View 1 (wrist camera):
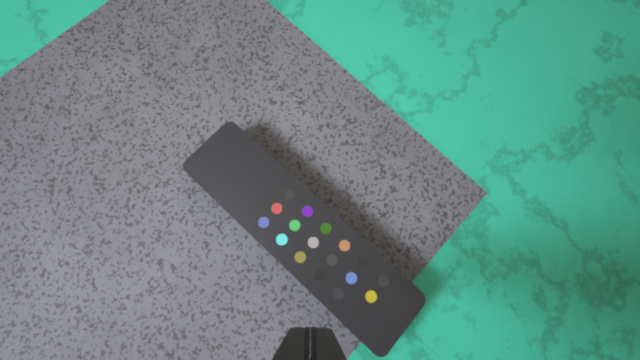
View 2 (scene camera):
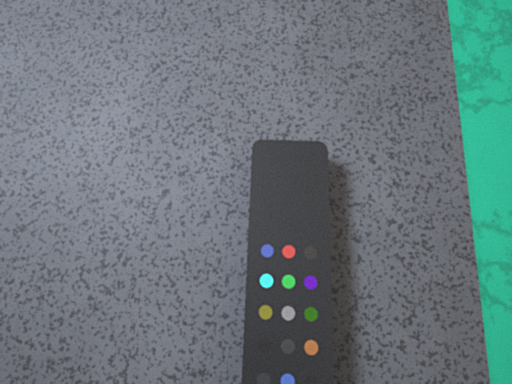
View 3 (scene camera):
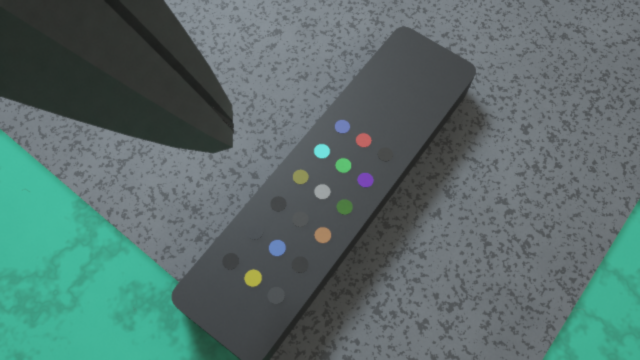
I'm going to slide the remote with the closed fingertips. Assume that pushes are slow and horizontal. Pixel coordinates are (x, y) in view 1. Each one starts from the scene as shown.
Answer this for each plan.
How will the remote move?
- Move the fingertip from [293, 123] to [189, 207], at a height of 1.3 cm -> It slides, and turns counterclockwise by about 35° (seen from above).
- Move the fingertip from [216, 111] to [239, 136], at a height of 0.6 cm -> It slides along with almost no turn.
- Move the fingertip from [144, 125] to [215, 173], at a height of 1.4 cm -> It slides along with almost no turn.
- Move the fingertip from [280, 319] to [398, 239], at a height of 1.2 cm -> It slides, and turns counterclockwise by about 35° (seen from above).
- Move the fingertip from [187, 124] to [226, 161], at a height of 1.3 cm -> It slides along with almost no turn.
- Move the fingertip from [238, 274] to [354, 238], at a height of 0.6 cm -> It slides, and turns counterclockwise by about 30° (seen from above).
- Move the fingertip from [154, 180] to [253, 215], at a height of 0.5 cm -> It slides, and turns clockwise by about 10° (seen from above).
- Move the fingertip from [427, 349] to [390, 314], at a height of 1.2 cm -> It slides along with almost no turn.
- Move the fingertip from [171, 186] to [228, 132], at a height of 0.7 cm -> It slides, and turns clockwise by about 20° (seen from above).
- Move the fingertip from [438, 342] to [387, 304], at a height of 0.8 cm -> It slides along with almost no turn.
